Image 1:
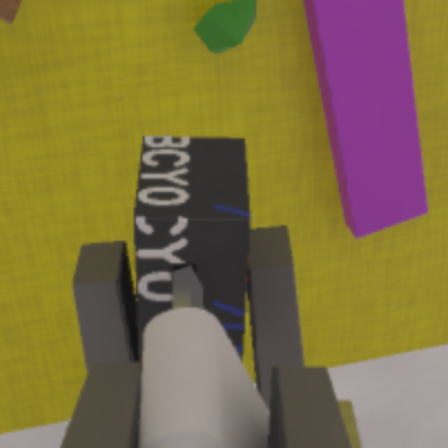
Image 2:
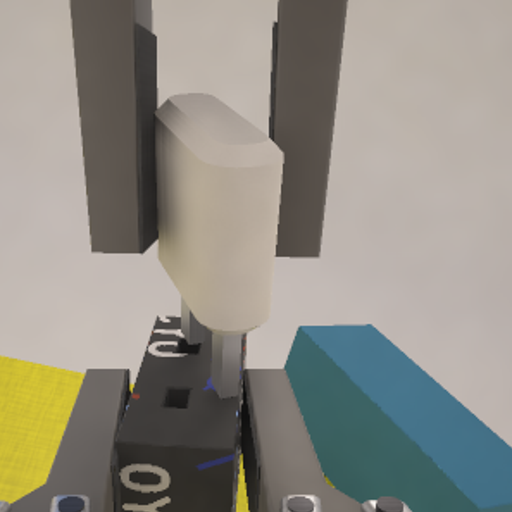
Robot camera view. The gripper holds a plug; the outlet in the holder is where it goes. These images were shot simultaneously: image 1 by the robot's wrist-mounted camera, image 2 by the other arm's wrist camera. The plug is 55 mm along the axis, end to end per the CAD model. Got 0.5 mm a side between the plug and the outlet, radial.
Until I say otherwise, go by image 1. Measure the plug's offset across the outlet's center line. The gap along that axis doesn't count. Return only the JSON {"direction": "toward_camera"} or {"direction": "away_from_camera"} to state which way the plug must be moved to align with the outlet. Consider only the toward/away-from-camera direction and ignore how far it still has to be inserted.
{"direction": "away_from_camera"}
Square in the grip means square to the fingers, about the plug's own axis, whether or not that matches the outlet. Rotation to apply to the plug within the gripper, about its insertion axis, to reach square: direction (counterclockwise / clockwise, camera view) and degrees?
clockwise, 24.4°
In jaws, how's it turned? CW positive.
-24.4°
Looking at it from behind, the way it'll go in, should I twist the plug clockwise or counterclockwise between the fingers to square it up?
clockwise
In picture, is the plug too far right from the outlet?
Yes
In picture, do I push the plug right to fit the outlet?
No
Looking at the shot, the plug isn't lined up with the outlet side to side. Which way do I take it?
Left
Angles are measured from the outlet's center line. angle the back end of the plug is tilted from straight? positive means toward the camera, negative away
-2.5°
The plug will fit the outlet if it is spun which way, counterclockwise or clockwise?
clockwise
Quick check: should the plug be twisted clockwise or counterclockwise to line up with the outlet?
clockwise
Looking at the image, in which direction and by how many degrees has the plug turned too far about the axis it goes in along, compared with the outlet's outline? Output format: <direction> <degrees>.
counterclockwise 24.5
